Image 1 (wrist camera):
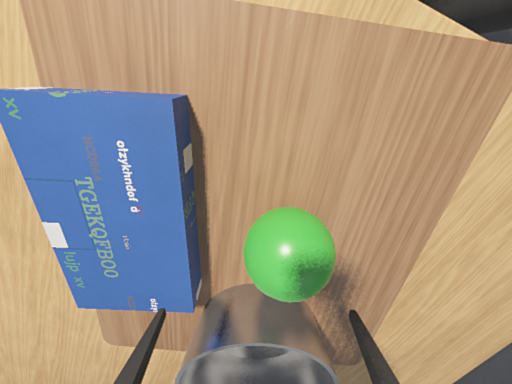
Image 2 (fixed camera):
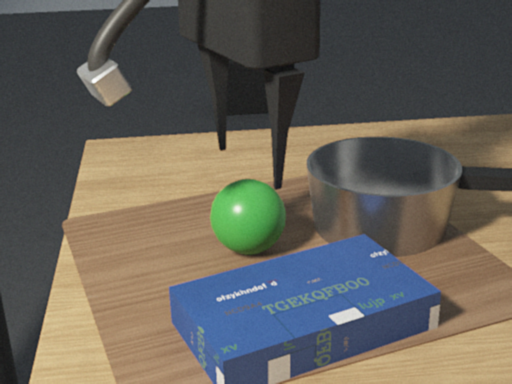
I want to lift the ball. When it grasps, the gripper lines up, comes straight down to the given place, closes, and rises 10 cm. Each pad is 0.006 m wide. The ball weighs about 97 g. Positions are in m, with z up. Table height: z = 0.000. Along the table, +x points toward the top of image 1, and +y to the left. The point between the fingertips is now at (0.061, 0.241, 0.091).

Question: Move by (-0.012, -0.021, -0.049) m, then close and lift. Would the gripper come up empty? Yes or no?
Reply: No
